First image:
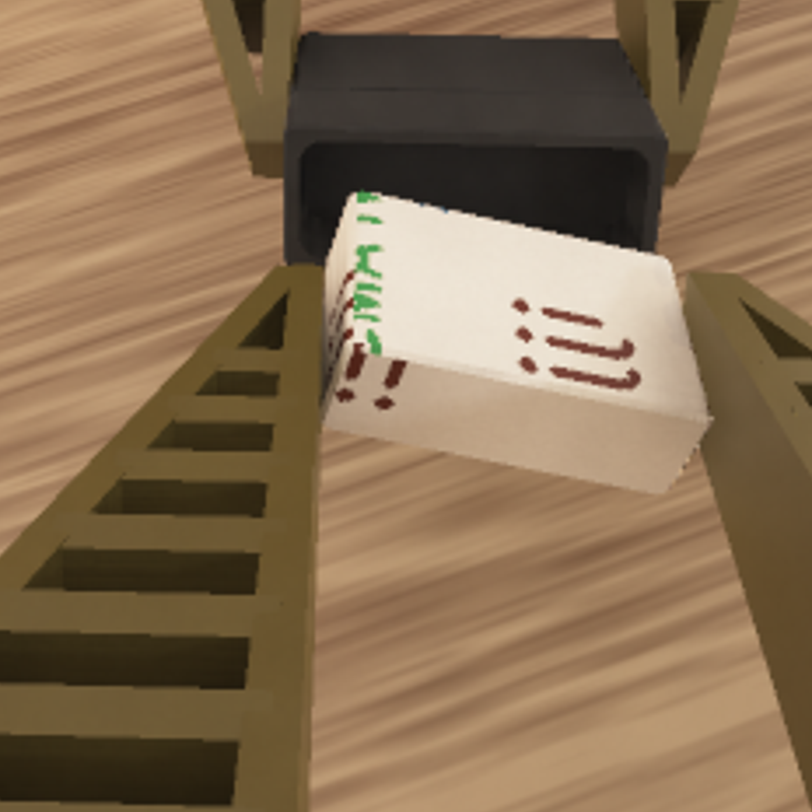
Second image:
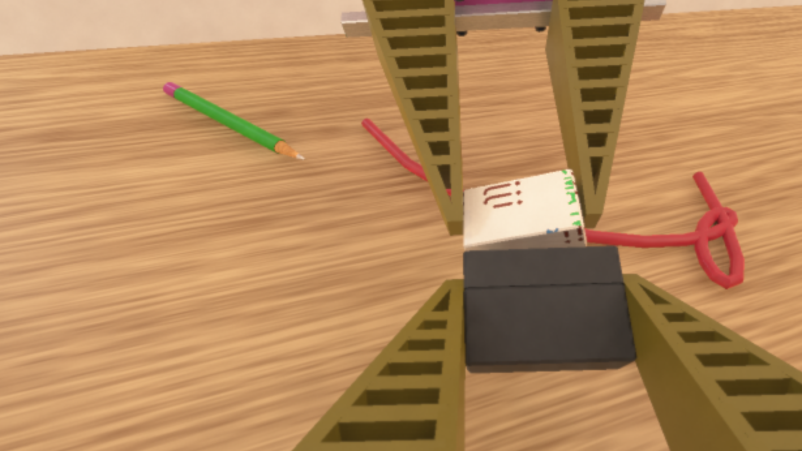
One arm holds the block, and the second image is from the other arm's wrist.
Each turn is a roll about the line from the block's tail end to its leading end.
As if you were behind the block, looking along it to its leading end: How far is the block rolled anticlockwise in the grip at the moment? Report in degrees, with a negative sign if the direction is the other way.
-14
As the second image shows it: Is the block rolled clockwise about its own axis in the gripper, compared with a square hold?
no
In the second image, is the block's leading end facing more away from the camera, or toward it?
toward
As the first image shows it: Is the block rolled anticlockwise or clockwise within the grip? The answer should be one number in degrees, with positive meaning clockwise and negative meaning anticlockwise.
14
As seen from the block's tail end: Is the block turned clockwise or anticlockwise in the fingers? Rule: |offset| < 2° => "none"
clockwise
